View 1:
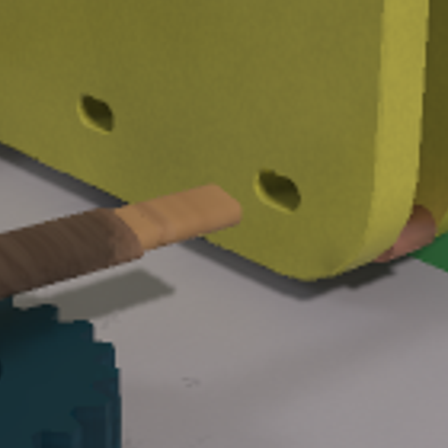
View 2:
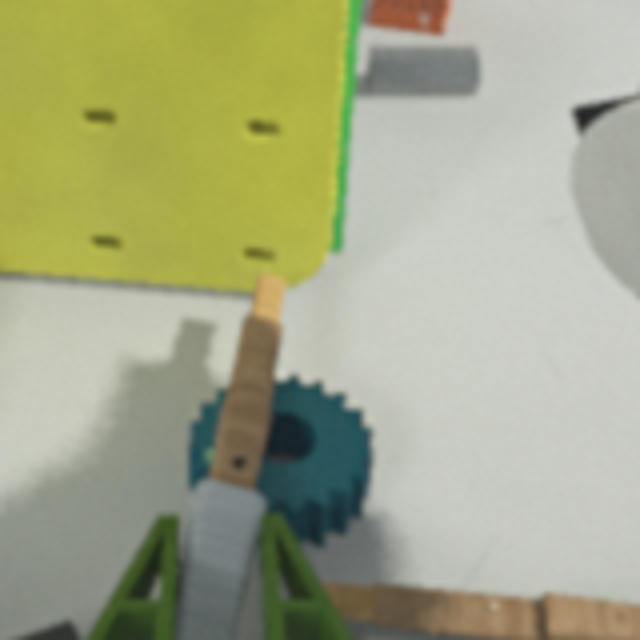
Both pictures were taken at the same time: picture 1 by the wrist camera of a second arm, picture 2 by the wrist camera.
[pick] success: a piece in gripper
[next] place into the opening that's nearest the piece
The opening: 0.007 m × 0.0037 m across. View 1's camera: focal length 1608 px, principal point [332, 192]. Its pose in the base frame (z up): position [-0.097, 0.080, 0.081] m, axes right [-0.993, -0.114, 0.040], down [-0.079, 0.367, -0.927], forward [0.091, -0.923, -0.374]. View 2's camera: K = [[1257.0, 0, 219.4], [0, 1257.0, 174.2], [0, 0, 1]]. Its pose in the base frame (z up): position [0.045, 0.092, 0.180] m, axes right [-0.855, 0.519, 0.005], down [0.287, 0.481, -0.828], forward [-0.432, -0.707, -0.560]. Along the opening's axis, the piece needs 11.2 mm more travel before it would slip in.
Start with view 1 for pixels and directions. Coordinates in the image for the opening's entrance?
[276, 191]
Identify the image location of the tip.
[224, 204]
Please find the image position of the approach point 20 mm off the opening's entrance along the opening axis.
[137, 236]
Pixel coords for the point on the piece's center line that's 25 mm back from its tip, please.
[24, 259]
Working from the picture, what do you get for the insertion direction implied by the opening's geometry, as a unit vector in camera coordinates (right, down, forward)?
[0.71, -0.24, 0.67]
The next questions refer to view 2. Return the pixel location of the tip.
[271, 281]
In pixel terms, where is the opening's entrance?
[258, 256]
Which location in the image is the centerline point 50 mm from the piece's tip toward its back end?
[237, 454]
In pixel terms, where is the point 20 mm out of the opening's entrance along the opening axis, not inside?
[249, 316]
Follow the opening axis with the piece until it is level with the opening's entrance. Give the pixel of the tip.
[276, 248]
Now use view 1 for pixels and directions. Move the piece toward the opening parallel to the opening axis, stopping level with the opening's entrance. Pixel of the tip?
[300, 179]
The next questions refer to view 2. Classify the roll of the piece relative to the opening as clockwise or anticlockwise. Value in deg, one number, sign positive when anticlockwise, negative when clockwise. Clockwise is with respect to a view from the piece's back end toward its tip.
-13.1
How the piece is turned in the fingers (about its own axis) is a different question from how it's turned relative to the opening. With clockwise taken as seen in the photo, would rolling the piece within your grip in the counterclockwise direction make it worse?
No
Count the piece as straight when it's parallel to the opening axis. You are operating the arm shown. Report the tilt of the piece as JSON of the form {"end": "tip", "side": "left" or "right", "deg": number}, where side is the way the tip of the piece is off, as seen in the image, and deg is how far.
{"end": "tip", "side": "right", "deg": 1.8}
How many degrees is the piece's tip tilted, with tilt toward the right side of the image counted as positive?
1.8°
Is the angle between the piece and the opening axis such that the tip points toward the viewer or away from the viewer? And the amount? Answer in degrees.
away, 1.3°
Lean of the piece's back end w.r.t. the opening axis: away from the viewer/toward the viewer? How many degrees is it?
toward, 1.3°
